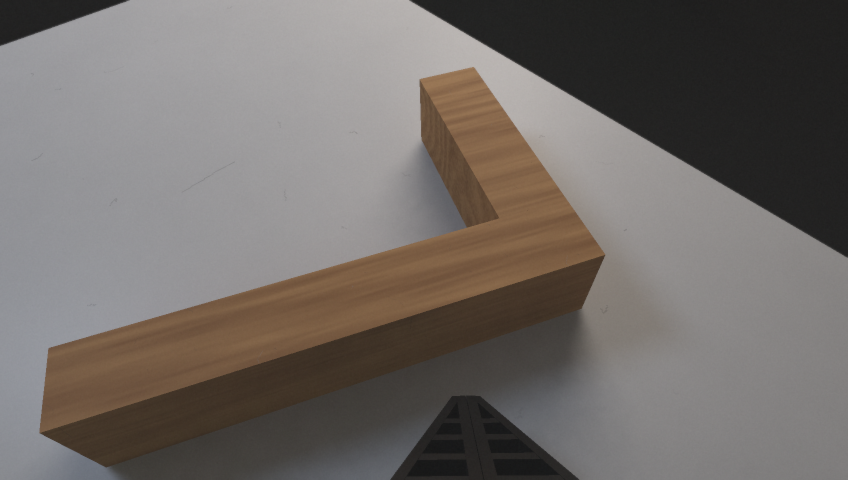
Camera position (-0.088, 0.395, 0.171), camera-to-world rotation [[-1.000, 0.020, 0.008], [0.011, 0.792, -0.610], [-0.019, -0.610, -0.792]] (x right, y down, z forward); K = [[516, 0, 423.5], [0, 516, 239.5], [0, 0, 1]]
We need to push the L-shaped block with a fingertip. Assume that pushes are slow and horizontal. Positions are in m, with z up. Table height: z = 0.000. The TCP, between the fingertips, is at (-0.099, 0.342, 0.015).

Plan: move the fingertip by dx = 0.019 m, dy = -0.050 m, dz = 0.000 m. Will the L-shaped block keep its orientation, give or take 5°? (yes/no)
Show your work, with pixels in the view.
The push goes from (466, 415) to (405, 278).
In the view, it goes mostly up.
The center of mass is at (400, 263). Projected to the push's height, it's at (401, 267).
The push's line passes through the center of mass.
Pushing up, through the center of mass, slides it with almost no turn.
Answer: yes

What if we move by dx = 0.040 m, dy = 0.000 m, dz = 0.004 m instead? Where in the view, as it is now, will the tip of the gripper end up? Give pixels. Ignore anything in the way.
(330, 412)

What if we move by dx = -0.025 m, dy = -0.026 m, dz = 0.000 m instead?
(536, 337)
